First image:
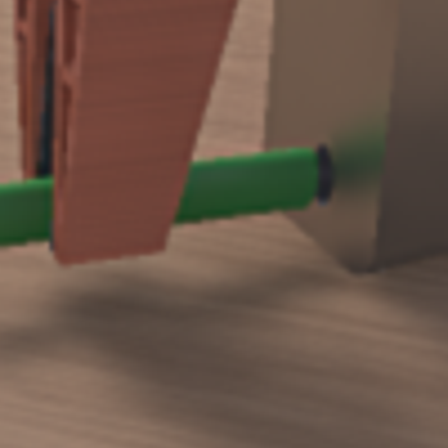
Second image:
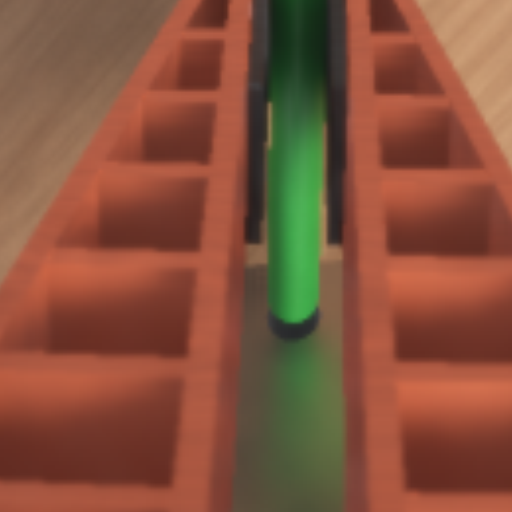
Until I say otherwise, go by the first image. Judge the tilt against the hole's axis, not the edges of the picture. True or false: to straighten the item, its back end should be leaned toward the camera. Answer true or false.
true
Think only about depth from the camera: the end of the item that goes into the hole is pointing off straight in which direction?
Toward the camera
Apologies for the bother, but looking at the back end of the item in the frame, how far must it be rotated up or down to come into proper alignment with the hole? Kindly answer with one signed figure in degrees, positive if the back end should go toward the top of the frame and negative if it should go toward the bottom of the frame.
-6°
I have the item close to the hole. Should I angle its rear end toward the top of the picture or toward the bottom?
Bottom
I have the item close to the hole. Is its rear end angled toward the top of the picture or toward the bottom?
Top
